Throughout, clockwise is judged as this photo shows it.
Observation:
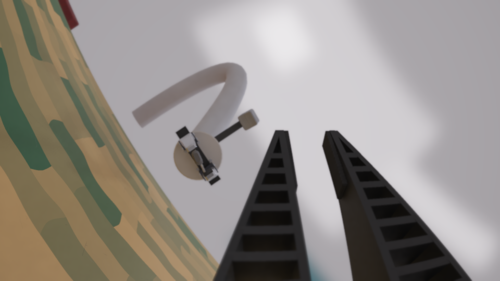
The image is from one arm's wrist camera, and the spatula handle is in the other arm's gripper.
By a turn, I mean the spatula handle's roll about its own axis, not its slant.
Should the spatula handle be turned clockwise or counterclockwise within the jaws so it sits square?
Counterclockwise
